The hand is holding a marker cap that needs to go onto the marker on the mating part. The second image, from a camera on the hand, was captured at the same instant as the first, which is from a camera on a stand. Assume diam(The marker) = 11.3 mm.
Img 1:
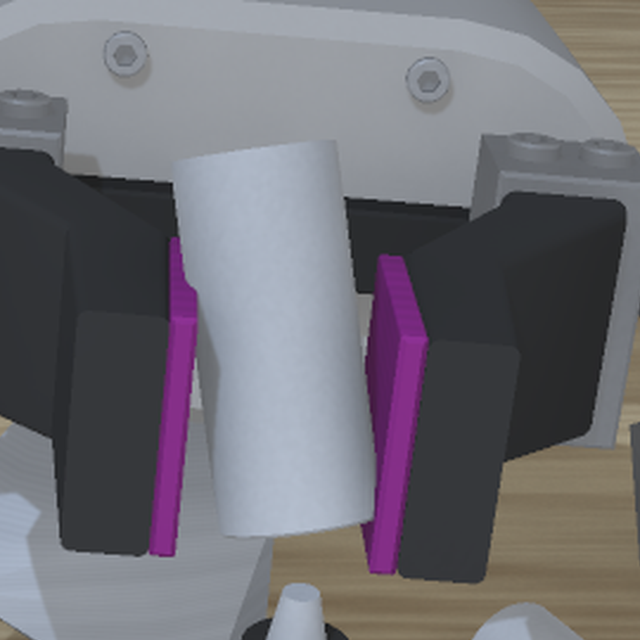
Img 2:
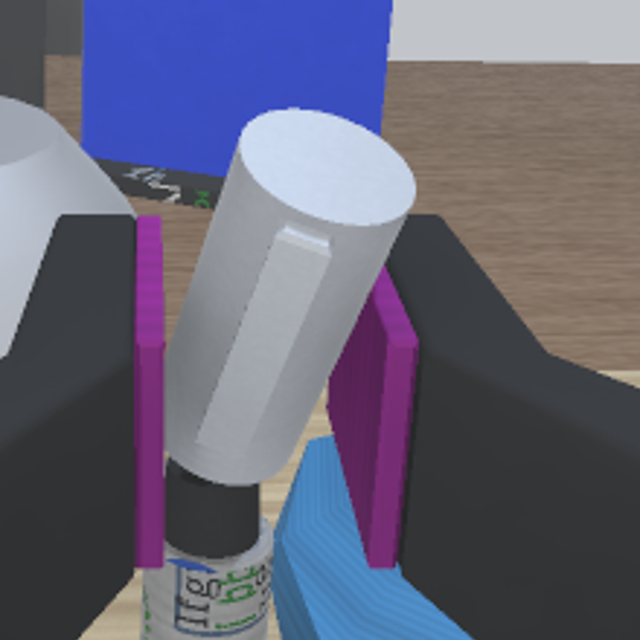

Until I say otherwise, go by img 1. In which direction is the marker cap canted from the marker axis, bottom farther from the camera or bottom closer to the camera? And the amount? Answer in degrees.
21 deg closer
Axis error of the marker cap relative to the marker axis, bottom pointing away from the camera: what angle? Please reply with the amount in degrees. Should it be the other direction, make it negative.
-21
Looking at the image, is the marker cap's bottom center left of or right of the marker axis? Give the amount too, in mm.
0.6 mm left
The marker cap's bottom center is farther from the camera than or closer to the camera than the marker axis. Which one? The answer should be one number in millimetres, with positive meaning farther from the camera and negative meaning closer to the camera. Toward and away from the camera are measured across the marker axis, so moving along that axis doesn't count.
+7.0
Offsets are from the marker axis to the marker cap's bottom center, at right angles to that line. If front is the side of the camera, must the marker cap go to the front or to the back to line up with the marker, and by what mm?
To the front, 7.0 mm.
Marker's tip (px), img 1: (301, 592)
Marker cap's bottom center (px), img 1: (300, 524)
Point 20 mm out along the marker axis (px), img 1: (320, 392)
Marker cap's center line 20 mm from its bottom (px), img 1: (273, 309)
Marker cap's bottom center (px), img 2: (221, 423)
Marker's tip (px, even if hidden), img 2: (215, 417)
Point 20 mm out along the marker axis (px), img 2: (225, 244)
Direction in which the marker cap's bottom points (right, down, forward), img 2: [-0.22, 0.77, 0.60]
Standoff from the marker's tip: 3.1 mm
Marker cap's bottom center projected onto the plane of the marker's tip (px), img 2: (220, 451)
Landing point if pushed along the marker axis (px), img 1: (297, 554)
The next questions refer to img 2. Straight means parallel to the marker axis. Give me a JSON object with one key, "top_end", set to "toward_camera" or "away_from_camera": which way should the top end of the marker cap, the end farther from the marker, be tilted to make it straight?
{"top_end": "away_from_camera"}
